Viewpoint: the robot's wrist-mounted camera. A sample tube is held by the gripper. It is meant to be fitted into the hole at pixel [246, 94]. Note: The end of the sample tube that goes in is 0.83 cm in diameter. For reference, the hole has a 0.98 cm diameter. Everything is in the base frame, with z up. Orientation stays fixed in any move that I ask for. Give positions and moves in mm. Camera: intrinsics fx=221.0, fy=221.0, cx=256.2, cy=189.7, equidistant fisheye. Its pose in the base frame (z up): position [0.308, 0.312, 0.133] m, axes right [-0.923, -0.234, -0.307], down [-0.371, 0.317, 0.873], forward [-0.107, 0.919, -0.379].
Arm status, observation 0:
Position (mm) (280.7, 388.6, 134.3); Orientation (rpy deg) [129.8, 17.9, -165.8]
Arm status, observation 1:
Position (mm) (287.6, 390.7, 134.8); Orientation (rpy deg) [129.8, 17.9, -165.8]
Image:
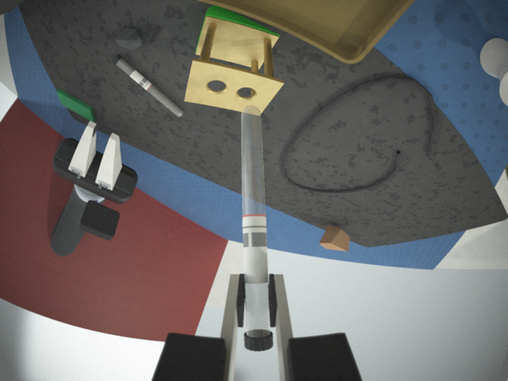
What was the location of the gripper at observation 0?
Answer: (280.7, 388.6, 134.3)

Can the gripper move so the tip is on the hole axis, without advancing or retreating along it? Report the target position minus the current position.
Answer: (-0.1, 14.3, -0.8)
